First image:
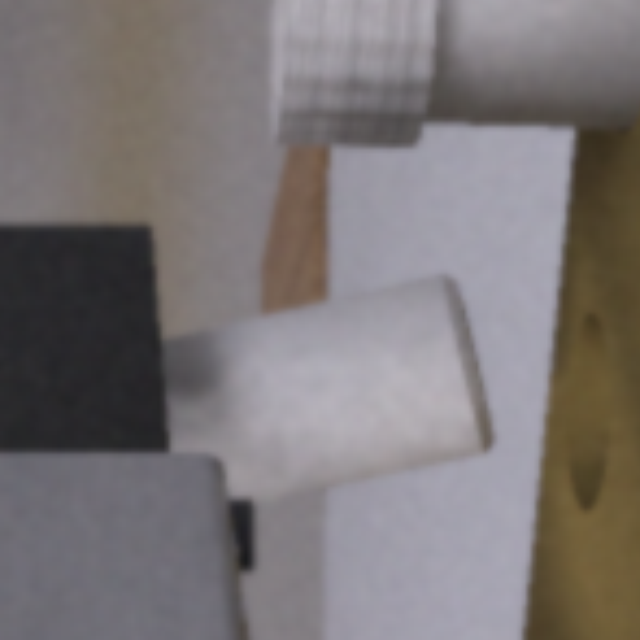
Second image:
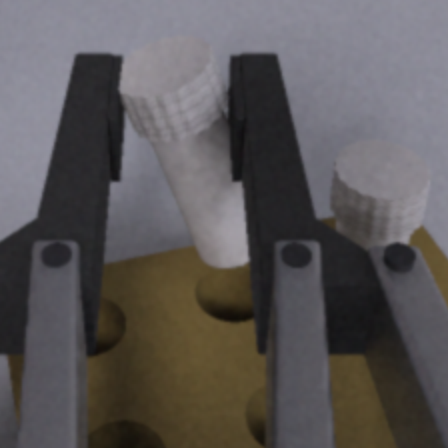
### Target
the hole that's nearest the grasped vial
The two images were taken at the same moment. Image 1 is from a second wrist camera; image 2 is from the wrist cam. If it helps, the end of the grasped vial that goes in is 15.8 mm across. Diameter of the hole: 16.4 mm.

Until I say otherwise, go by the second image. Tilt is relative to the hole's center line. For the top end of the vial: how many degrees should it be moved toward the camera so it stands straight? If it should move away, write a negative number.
-2°
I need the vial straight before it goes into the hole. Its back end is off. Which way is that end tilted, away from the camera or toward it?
Toward the camera.
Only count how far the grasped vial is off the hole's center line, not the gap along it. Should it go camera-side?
Yes.
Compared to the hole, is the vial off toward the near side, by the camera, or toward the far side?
Toward the far side, 6.3 mm.
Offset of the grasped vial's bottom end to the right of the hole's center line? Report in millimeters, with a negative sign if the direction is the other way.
-0.2
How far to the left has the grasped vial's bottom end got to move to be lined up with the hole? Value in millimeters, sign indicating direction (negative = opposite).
-0.2
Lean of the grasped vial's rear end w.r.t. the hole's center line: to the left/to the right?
Left
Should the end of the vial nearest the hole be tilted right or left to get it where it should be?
left
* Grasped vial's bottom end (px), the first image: x=475, y=361
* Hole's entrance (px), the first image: x=587, y=412
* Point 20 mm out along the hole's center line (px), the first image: x=344, y=403
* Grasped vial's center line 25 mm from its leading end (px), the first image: x=193, y=424
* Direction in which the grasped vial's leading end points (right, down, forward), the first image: [0.95, -0.23, -0.22]
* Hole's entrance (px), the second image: x=232, y=293
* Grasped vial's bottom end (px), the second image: x=234, y=243
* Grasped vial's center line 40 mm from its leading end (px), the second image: x=176, y=99
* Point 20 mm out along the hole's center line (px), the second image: x=235, y=223
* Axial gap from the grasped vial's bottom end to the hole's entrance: 8.5 mm
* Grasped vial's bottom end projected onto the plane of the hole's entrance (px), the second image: x=232, y=271
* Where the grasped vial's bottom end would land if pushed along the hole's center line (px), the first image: x=576, y=364
